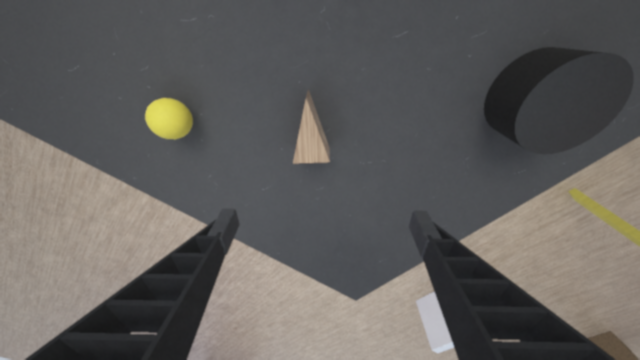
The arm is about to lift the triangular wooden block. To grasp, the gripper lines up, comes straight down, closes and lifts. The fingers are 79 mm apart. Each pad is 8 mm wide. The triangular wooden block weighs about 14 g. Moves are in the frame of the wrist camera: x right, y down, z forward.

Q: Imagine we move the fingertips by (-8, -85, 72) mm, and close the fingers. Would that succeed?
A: Yes.
